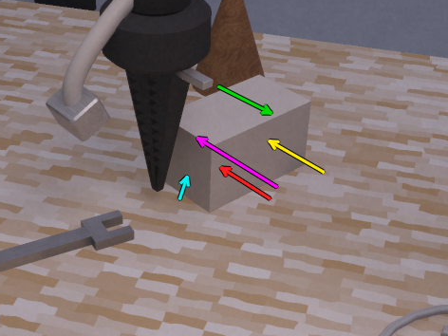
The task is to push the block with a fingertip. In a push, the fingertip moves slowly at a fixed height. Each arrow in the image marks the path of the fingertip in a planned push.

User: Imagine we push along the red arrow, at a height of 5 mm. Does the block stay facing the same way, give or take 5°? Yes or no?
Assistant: No
